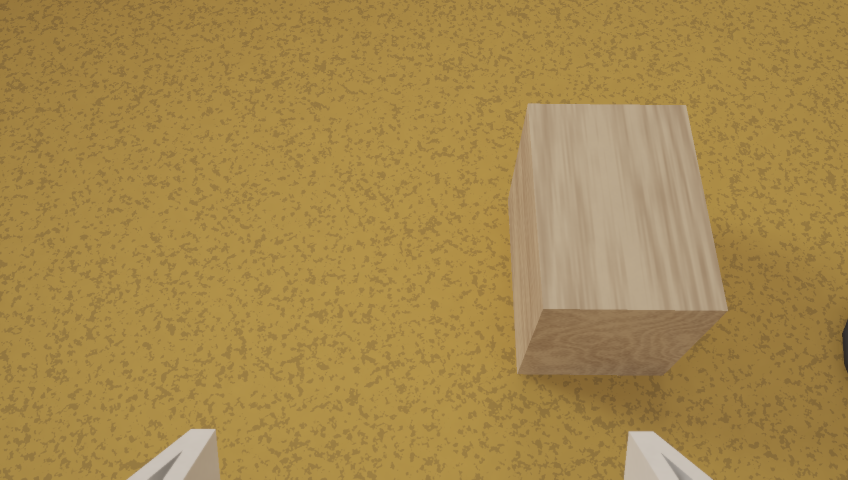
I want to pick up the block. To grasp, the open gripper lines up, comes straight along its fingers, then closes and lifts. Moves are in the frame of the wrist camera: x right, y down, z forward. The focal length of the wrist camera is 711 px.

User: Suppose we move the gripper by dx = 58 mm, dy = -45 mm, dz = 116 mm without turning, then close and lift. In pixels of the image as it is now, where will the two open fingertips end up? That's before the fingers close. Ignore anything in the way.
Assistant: [509, 201] and [706, 203]

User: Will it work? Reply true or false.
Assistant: true

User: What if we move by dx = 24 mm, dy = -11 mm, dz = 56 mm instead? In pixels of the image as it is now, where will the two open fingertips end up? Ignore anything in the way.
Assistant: [391, 335] and [659, 336]
